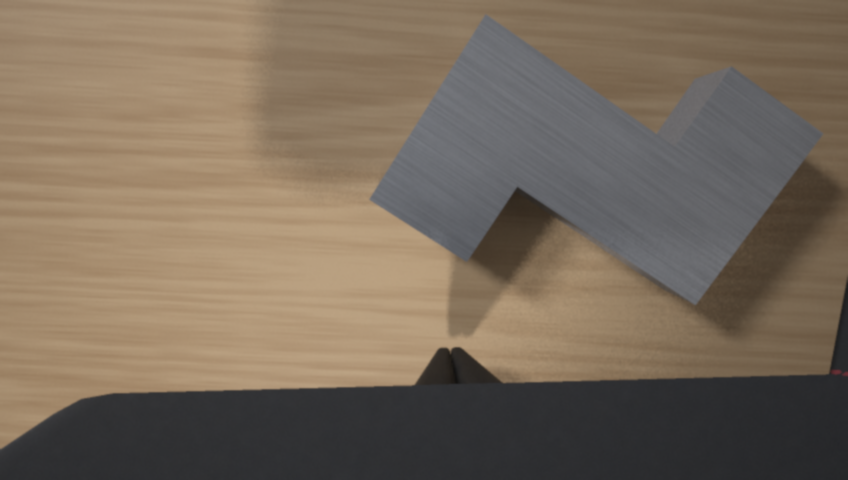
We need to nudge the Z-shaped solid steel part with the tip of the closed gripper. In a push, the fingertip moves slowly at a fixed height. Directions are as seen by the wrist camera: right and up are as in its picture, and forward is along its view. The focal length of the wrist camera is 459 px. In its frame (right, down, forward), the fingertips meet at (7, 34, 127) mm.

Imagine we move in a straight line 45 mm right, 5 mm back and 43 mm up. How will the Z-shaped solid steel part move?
It slides, and turns counterclockwise by about 20° (seen from above).

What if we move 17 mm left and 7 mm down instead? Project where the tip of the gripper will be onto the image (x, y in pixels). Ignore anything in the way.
(389, 390)

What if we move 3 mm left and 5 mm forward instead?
(439, 359)
